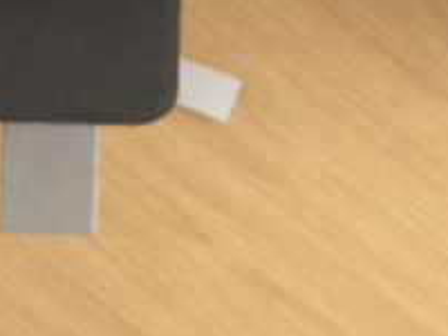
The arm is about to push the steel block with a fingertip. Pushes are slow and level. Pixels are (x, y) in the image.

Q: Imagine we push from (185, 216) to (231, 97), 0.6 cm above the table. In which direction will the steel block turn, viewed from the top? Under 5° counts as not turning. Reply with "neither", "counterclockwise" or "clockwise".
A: counterclockwise
